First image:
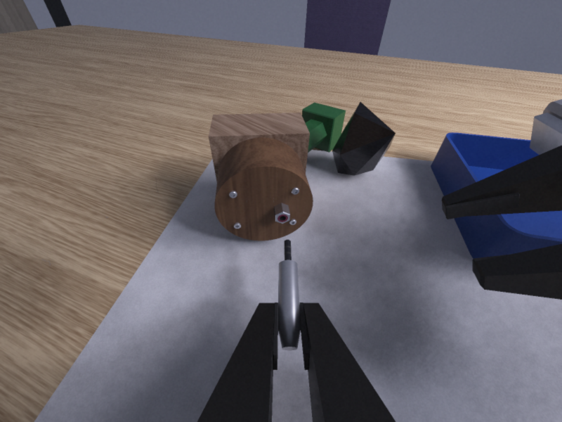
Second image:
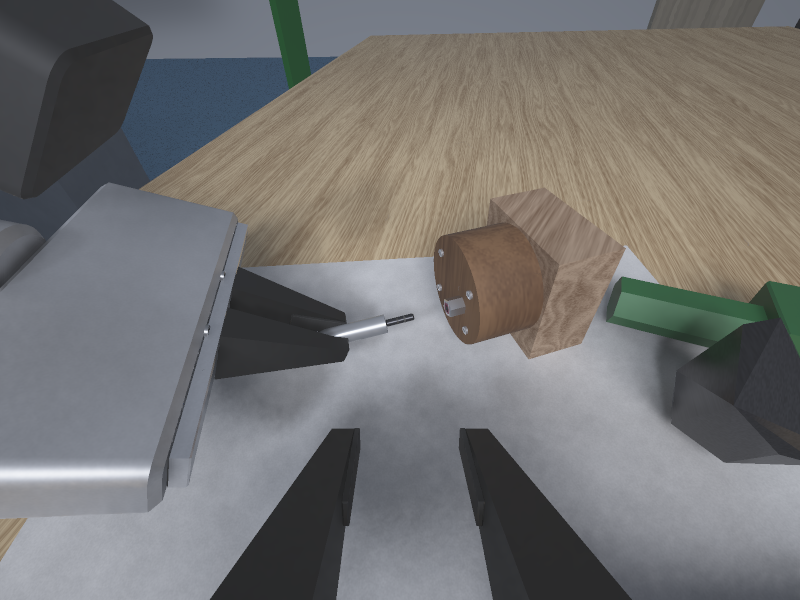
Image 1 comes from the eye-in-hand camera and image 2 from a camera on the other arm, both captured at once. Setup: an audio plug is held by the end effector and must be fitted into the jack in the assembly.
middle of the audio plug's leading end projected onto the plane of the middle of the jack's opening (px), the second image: [447, 307]

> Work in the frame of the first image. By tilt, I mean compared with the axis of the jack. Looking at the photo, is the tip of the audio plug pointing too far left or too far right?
It's pointing too far right.

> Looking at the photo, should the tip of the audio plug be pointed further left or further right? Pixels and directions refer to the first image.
It should be pointed further left.
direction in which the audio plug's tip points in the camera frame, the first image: [0.00, -0.76, 0.65]

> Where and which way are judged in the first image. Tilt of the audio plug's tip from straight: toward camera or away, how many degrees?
Toward, 6°

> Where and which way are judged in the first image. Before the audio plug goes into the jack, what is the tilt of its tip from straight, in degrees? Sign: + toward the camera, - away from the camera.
+6°
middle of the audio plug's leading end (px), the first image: [287, 240]
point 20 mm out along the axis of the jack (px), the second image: [408, 318]
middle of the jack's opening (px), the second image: [446, 308]
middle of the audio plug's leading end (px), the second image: [413, 316]
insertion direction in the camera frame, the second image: [0.95, -0.23, 0.19]
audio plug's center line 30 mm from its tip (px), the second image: [353, 331]
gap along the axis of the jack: 17.4 mm
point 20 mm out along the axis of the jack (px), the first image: [287, 245]
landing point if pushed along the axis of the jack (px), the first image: [283, 217]
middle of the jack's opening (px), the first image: [282, 218]
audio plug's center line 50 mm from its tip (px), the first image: [289, 347]
